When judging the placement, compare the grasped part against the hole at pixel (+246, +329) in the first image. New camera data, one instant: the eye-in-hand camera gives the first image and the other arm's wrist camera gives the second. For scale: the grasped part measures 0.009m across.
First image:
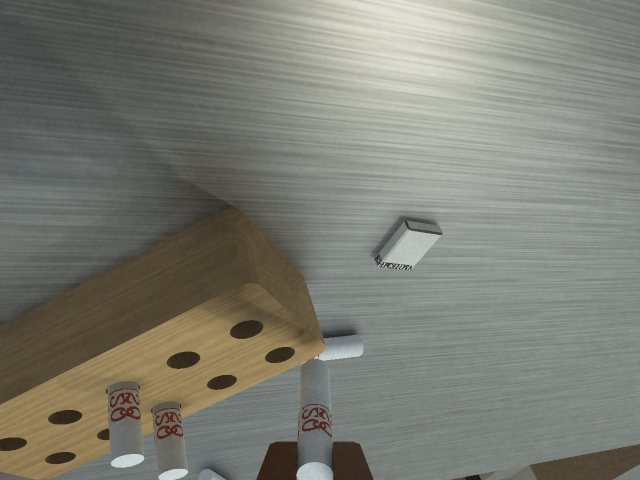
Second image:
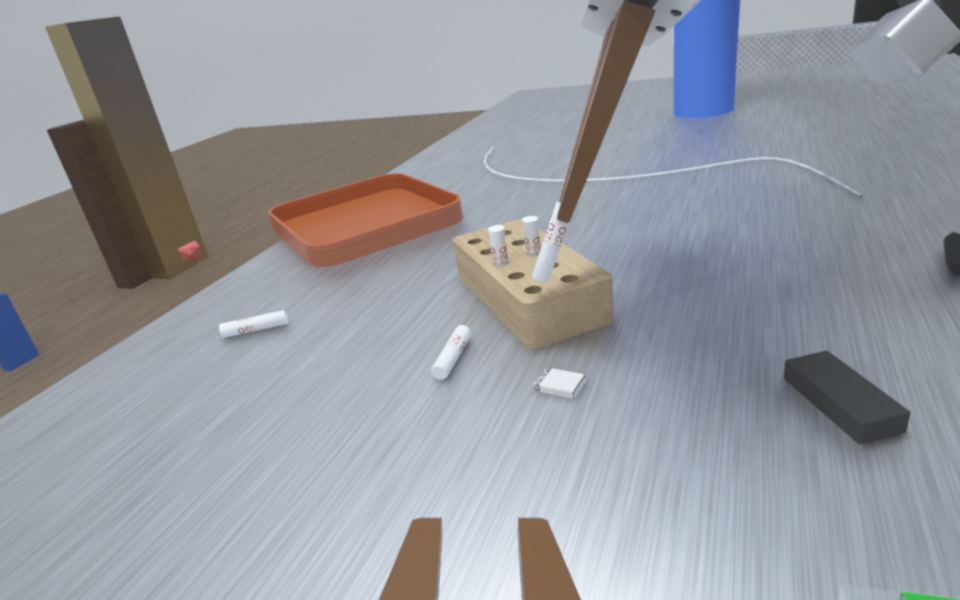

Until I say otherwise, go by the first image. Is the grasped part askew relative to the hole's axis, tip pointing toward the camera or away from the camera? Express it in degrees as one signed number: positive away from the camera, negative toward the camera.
26
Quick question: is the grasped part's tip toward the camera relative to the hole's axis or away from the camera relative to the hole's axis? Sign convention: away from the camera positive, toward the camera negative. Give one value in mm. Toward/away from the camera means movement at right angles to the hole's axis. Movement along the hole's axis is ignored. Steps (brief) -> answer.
The first image: tip at [314, 369], hole at [246, 329]
The second image: tip at [539, 279], hole at [569, 278]
Let g be the gap along the axis, d the offset away from the first image's camera, and s the offset to the right in the first image
s ≈ 16.7 mm
In the first image it looks 16.5 mm out along the axis: 0.86 g + 0.51 d - 0.03 s = 16.5
In the second image it looks -14.9 mm across the axis (right is positive): -0.99 d + 0.12 s = -14.9
Solving: g = 9.6 mm, d = 17.1 mm
Answer: 17.1
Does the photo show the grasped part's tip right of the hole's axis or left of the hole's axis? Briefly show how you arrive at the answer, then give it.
Tip at [314, 369], hole at [246, 329]
Gap along the axis ≈ 9.7 mm
Pushed straight in, it lands at [307, 342]
Its miss has a component of 55.2 px right
Scale that way ≈ 3.3 px/mm
Offset = 55.2 / 3.3 = 16.7 mm
Answer: Right
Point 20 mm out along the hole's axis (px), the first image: [260, 392]
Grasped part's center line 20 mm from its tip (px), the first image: [314, 416]
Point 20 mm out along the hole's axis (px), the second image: [566, 244]
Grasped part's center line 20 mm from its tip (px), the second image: [552, 243]
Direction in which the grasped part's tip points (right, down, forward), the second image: [-0.29, 0.93, 0.23]
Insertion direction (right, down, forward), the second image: [0.14, 0.88, 0.45]
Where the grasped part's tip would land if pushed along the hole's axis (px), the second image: [541, 296]
